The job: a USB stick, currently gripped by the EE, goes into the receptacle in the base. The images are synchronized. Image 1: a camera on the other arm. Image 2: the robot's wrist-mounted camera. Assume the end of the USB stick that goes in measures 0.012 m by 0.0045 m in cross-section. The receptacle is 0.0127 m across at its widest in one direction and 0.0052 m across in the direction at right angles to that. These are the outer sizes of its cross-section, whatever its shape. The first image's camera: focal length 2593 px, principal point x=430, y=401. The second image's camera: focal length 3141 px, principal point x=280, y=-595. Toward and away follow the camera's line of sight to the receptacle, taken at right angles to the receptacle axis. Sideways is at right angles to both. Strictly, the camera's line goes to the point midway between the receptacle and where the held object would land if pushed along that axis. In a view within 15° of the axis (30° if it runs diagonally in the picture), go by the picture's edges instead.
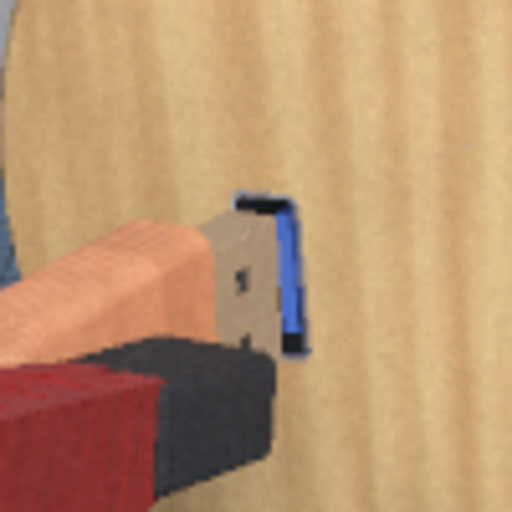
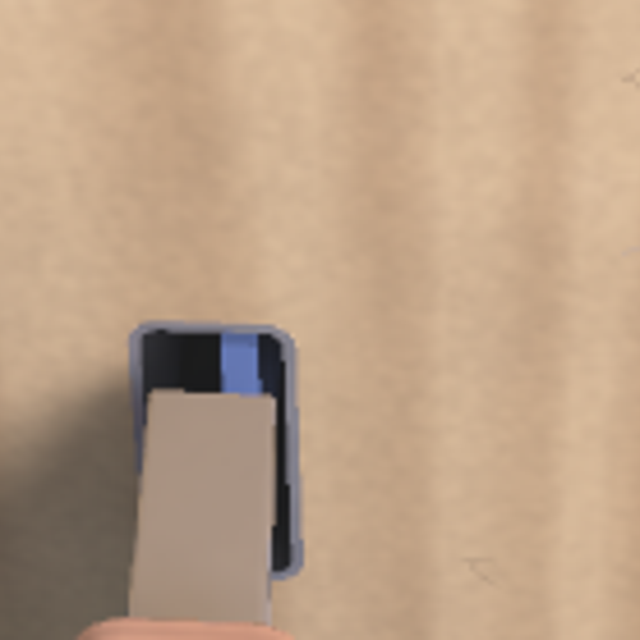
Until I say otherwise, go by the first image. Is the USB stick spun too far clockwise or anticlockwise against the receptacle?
clockwise

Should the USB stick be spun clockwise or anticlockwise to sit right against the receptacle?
anticlockwise

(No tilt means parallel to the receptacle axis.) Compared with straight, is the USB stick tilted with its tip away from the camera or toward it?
It's tilted with its tip away from the camera.

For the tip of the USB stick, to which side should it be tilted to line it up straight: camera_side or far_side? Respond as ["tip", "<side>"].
["tip", "camera_side"]
